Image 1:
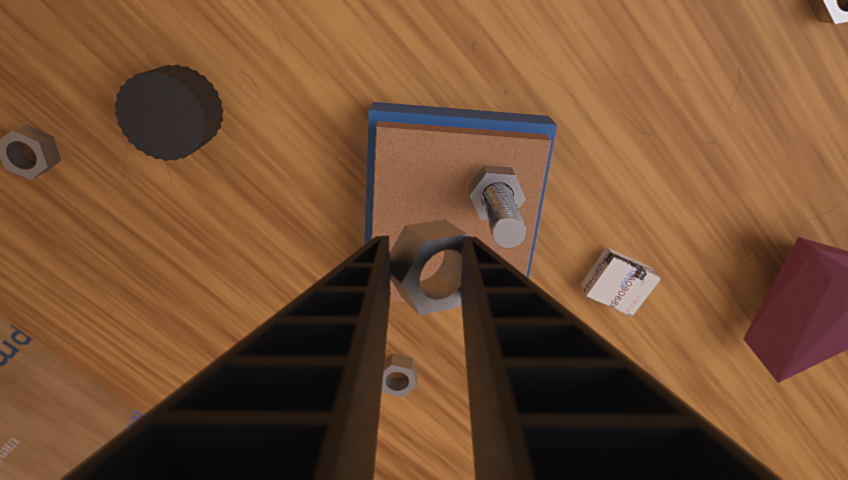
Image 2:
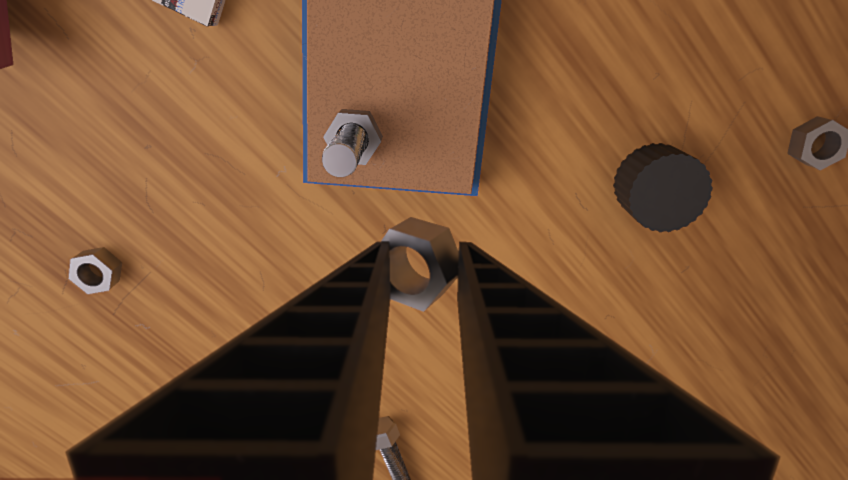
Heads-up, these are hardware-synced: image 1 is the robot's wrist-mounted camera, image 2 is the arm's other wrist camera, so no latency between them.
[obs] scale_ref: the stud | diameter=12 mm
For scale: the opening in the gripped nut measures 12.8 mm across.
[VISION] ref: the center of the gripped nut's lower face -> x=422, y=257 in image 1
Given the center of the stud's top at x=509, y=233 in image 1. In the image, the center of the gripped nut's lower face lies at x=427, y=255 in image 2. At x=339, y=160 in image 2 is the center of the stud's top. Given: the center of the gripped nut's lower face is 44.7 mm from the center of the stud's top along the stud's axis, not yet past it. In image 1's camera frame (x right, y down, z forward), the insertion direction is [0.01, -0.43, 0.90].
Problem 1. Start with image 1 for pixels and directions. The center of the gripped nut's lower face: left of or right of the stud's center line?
left
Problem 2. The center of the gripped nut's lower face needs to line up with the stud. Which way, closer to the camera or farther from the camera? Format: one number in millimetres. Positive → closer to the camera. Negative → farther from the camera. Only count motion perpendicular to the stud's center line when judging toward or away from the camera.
-19
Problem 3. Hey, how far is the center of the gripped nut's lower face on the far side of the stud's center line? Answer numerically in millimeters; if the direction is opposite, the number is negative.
-19
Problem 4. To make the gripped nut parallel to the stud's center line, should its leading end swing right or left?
right
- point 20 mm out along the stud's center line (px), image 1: x=518, y=261
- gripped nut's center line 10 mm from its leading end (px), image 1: x=443, y=274
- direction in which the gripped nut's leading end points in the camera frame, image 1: [-0.49, -0.37, 0.79]
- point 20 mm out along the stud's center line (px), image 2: x=329, y=177
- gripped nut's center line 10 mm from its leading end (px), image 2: x=407, y=270
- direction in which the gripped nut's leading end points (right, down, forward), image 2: [0.50, -0.33, 0.80]
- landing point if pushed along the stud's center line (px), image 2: x=427, y=201
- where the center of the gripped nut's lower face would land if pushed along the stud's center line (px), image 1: x=423, y=194
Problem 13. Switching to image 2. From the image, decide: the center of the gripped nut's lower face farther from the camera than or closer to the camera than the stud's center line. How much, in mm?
farther, 6 mm
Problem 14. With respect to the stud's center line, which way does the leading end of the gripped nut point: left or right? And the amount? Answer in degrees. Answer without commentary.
right, 29 degrees
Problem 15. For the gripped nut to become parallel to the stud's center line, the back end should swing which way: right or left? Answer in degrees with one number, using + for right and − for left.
29
